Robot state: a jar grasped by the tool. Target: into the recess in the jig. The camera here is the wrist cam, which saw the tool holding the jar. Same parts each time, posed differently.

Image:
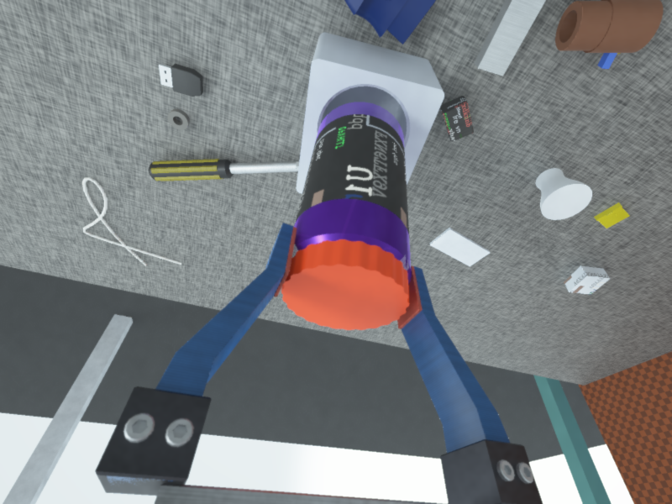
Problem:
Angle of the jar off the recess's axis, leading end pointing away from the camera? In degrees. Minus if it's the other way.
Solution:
-4
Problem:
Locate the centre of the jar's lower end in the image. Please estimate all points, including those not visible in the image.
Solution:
(360, 143)
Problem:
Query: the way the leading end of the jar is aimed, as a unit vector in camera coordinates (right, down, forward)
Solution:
[0.08, -0.78, 0.62]

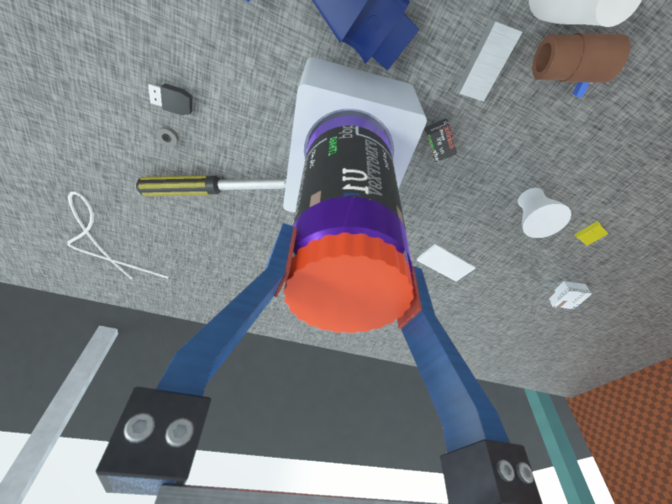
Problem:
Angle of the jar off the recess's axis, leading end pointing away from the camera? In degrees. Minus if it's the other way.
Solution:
0
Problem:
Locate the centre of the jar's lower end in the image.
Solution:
(348, 156)
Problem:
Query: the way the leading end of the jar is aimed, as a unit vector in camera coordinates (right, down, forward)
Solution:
[0.00, -0.71, 0.70]

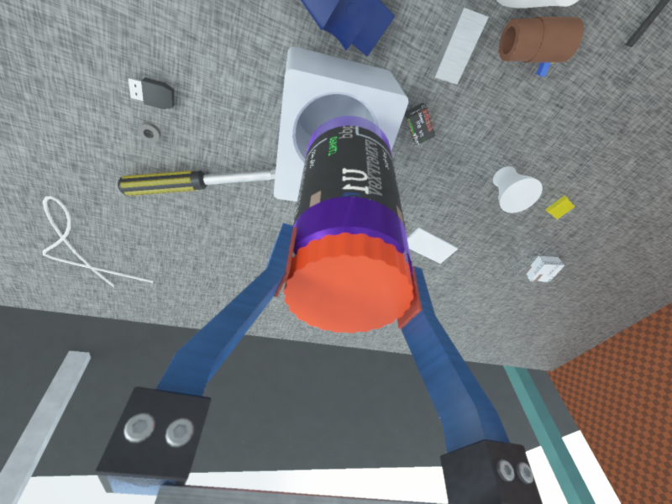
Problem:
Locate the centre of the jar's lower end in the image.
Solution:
(348, 156)
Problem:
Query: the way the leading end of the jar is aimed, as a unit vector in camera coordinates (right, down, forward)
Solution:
[0.00, -0.71, 0.70]

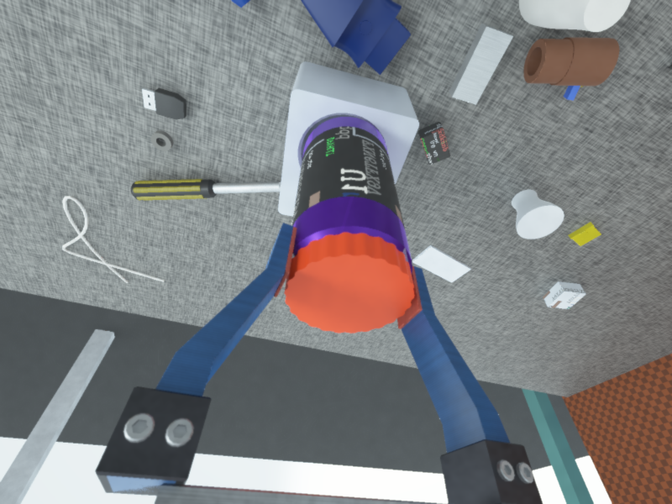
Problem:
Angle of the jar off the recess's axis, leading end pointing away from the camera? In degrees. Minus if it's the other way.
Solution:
0
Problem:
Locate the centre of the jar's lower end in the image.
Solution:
(345, 157)
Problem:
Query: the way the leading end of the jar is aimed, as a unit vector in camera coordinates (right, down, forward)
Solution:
[-0.02, -0.71, 0.71]

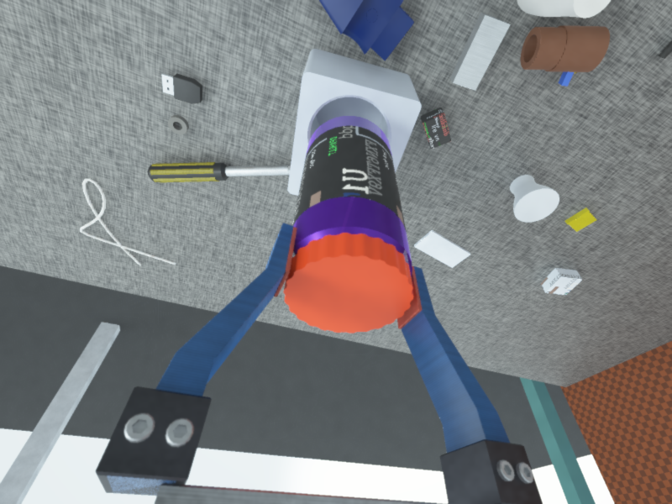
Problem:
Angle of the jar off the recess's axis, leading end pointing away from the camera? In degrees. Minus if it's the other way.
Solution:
0
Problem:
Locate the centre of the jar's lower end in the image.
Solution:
(348, 156)
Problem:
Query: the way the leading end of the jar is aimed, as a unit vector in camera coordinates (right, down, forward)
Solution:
[0.00, -0.71, 0.70]

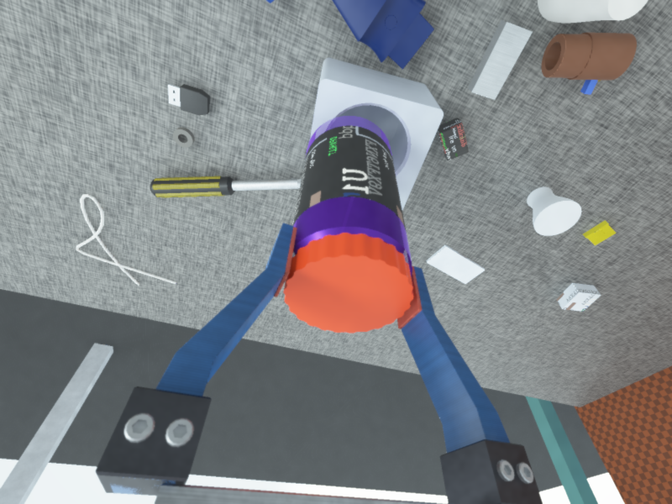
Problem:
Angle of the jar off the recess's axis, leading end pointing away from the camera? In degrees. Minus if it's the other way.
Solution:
-3
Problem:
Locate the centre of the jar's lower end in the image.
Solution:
(348, 156)
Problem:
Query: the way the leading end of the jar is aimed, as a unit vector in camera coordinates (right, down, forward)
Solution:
[0.00, -0.71, 0.70]

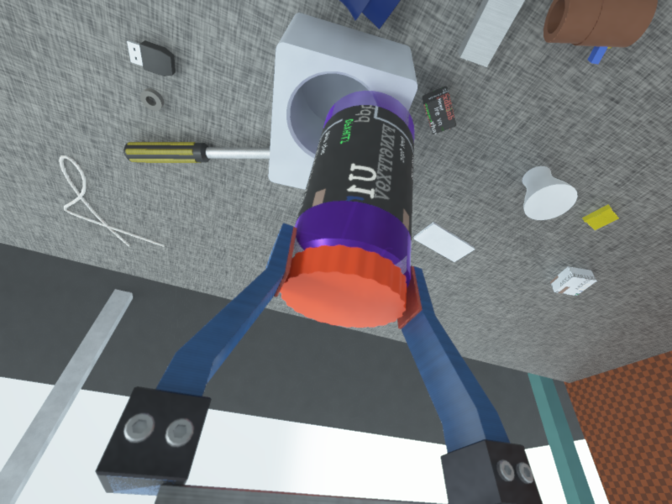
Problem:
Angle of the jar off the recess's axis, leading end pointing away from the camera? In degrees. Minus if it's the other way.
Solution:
-7
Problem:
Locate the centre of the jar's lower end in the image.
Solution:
(369, 132)
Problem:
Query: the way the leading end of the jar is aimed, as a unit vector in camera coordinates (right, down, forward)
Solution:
[0.13, -0.82, 0.55]

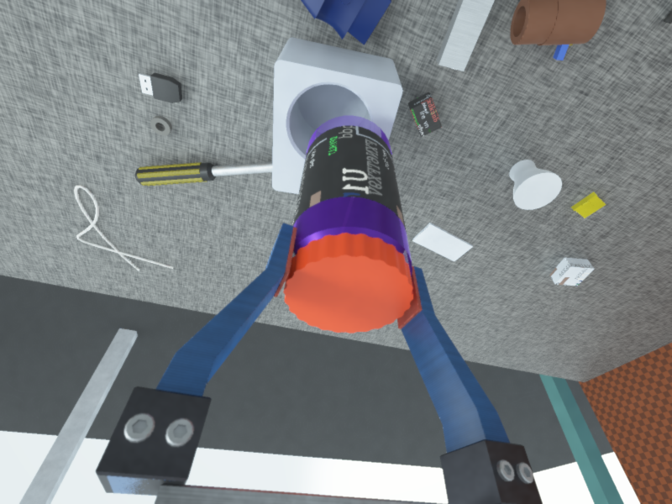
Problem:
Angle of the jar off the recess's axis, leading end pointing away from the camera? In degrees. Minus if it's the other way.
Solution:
0
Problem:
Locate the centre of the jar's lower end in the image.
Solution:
(349, 156)
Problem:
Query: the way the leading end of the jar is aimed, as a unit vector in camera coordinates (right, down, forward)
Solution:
[0.00, -0.71, 0.70]
